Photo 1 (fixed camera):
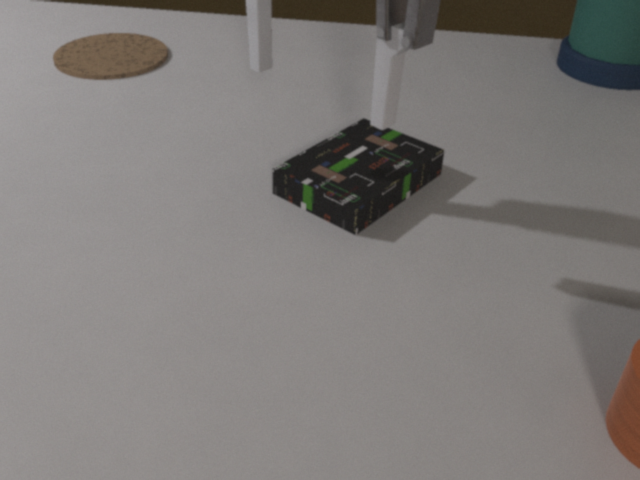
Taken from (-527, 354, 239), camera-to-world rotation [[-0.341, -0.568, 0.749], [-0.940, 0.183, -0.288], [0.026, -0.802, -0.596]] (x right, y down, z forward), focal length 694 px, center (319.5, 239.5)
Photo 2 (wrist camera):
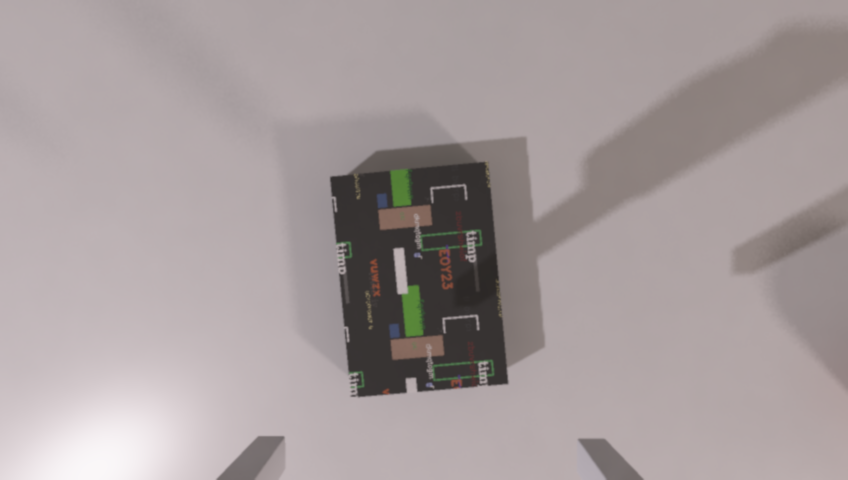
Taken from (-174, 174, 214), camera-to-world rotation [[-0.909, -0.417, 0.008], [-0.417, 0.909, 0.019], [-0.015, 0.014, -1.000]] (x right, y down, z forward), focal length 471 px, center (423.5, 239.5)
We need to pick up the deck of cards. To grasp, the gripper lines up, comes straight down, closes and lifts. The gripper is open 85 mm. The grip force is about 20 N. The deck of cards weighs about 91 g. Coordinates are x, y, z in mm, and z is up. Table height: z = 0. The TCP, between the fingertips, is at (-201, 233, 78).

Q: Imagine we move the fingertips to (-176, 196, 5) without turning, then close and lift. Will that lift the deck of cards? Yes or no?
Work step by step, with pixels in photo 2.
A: Open fingertips: (319, 280) and (509, 281)
Their height above the table: 5 mm
Way in: clear.
The fingers overlap it by 14 mm from their tips.
Width at the pads: 67 mm
Once gripped, the pads press on it about 5° from head-on.
Weight: about 91 g
Center of mass: (419, 278), 2 mm horizontally from the middle of where it's gripped
The pads can hold that.
Answer: Yes
